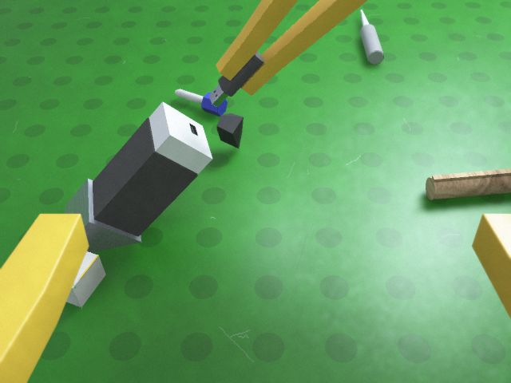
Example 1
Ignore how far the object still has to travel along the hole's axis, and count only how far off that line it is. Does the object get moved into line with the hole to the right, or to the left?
right
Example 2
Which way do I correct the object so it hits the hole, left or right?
right
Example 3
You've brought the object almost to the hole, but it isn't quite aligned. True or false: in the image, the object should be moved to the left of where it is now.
False
